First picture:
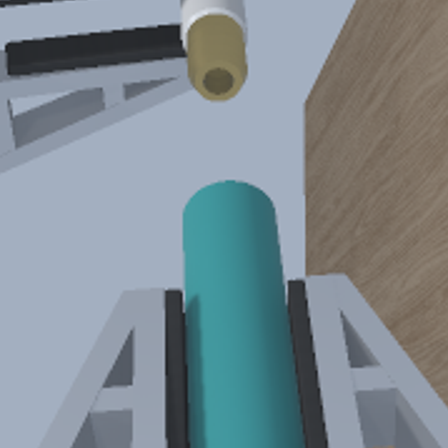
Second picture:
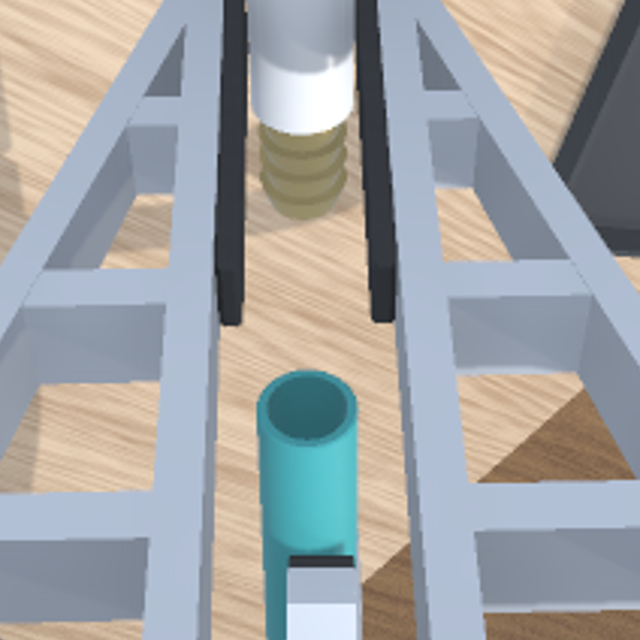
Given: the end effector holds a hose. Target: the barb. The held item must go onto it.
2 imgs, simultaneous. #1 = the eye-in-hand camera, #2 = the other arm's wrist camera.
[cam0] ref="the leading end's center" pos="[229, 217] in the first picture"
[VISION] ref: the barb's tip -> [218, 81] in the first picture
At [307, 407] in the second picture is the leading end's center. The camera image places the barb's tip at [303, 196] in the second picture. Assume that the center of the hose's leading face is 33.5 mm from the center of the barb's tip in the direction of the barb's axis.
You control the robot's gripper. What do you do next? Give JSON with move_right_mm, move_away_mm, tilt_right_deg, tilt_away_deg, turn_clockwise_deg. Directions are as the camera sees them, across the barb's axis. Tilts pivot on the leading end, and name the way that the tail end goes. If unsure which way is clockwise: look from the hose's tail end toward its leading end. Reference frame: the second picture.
{"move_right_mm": 0.0, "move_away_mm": 0.0, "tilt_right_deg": 0, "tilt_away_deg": 0, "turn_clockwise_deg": 0}

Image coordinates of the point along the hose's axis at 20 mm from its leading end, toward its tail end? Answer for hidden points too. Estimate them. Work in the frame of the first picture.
[237, 320]

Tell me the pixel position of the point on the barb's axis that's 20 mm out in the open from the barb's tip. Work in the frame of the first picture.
[224, 157]

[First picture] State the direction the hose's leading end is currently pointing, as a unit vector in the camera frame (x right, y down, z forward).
[-0.06, -0.67, 0.74]

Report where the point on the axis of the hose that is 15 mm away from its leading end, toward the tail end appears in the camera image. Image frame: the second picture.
[308, 488]

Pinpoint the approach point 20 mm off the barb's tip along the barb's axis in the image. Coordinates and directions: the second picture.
[305, 328]

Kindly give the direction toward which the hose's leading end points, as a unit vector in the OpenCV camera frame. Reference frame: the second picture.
[-0.01, -0.83, -0.55]

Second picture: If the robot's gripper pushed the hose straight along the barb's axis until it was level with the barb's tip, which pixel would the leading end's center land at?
[303, 196]

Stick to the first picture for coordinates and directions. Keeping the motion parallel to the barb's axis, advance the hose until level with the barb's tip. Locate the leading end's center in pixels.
[218, 81]
